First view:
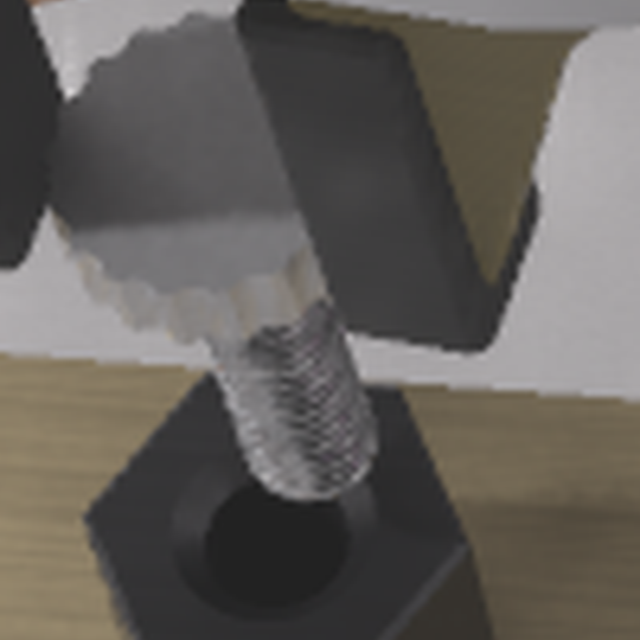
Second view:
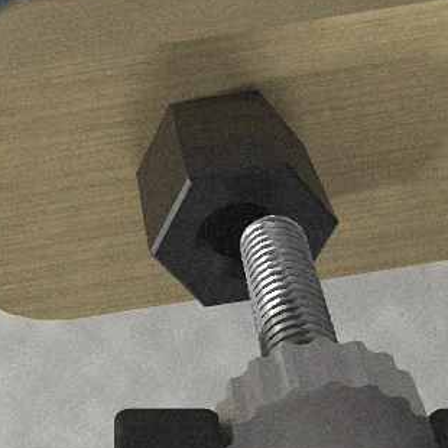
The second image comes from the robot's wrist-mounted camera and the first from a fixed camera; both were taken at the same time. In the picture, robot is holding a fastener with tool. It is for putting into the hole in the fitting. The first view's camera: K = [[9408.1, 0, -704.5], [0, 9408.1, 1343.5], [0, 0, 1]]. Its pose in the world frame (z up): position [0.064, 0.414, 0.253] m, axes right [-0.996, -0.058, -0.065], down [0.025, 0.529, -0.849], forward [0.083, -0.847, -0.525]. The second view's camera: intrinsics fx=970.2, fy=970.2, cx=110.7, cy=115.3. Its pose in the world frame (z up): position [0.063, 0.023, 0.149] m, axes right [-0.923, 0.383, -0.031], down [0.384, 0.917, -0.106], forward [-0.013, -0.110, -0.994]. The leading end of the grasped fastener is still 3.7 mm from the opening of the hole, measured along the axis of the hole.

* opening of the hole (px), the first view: (273, 528)
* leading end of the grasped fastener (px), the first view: (313, 447)
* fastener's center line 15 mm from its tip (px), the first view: (251, 275)
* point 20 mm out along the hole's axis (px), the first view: (212, 324)
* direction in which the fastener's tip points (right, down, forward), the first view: [0.27, 0.42, 0.87]
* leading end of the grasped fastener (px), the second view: (272, 241)
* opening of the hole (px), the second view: (244, 240)
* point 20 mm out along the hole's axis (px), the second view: (293, 401)
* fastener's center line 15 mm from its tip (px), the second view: (301, 356)
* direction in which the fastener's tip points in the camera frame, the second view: [0.00, -0.47, 0.88]
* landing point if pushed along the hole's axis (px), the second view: (264, 216)
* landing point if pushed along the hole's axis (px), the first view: (324, 484)
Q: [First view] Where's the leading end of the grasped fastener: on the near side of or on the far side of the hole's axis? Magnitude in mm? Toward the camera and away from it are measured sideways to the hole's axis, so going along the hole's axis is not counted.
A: 1.4 mm to the far side
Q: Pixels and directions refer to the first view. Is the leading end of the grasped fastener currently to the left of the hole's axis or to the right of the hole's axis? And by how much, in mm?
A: 2.8 mm right
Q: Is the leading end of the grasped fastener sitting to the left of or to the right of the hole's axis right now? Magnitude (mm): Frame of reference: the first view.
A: 2.8 mm right
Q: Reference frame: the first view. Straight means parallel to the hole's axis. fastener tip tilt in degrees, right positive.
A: 2
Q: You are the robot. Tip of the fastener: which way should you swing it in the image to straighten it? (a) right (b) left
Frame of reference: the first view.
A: b
